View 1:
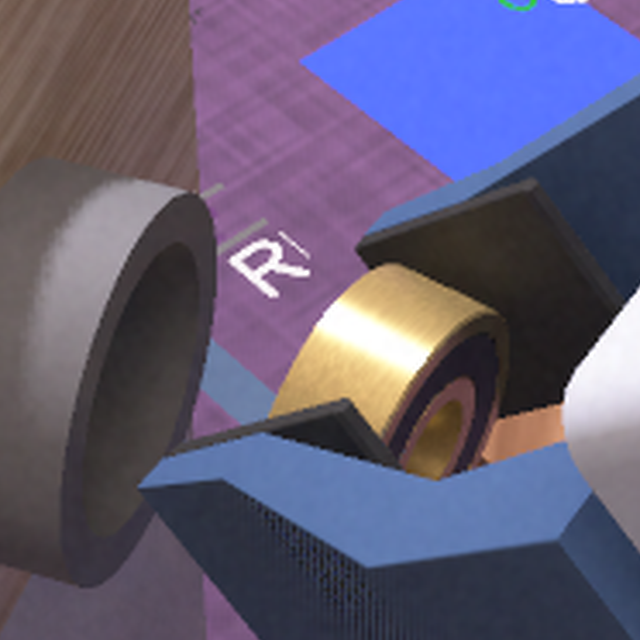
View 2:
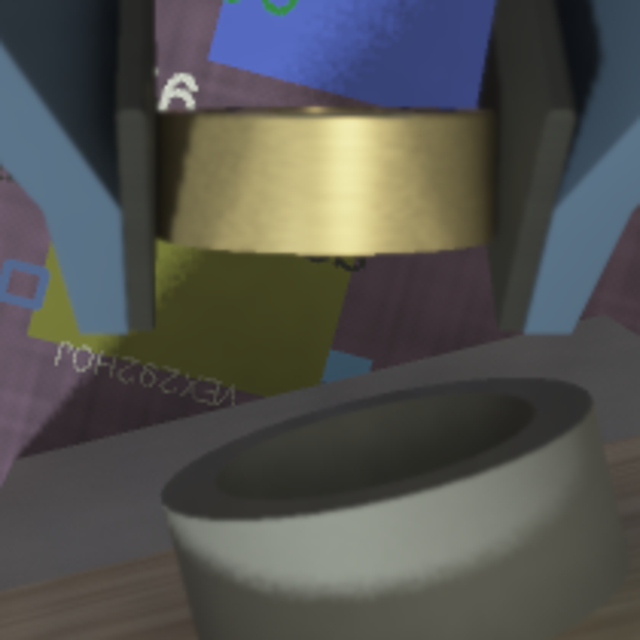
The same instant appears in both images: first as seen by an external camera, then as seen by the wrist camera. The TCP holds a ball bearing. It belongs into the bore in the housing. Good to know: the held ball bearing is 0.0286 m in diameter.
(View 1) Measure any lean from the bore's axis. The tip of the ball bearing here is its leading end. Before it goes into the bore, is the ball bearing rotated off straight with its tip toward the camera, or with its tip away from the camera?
It's rotated with its tip away from the camera.
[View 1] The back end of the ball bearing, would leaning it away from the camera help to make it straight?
Yes
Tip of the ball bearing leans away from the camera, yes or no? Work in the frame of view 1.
Yes
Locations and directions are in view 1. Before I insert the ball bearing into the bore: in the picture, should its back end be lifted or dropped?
Lifted
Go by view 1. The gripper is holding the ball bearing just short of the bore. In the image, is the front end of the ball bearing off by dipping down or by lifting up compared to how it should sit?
up
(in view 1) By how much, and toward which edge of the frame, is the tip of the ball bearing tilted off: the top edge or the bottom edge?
11° toward the top edge
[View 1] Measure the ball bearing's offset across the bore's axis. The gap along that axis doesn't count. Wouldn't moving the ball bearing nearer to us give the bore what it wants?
No
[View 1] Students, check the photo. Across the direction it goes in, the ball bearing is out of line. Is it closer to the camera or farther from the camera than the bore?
Closer
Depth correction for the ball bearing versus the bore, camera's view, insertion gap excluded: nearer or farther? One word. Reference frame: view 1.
farther
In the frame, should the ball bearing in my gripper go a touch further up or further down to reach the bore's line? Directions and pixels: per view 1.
down
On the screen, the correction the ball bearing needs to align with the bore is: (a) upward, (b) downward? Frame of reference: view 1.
(b) downward
